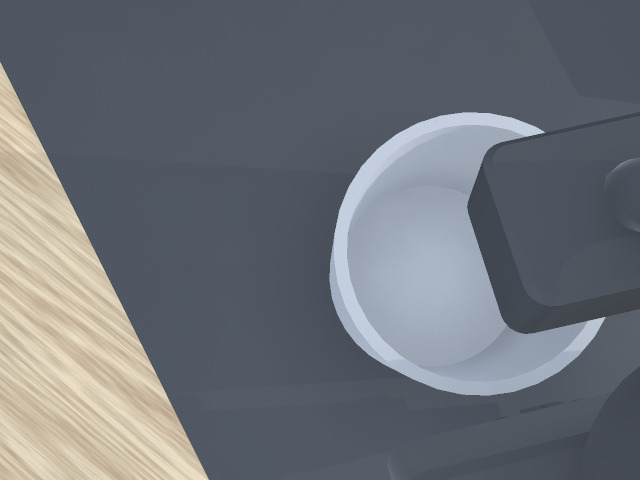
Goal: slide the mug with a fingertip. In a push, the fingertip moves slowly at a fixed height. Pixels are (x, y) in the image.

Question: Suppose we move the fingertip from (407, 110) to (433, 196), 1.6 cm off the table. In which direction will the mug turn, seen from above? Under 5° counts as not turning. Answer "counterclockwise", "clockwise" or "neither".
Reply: neither
